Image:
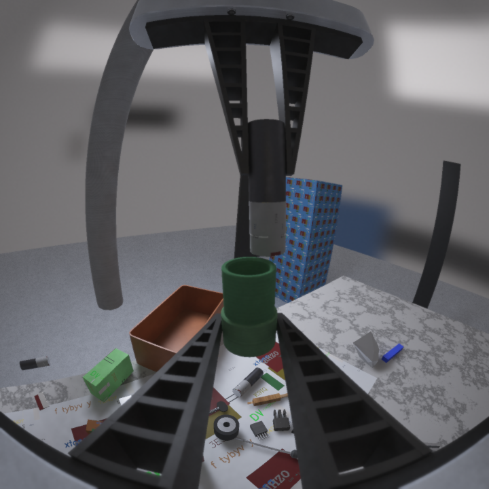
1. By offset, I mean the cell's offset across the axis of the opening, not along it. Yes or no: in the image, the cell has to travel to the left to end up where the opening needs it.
Yes
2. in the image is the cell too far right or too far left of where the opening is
too far right
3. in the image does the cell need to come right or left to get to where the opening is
left
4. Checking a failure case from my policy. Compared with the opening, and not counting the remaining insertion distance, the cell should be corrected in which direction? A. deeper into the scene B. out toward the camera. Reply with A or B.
B
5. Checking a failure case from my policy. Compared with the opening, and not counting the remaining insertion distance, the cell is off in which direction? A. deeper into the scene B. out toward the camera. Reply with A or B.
A
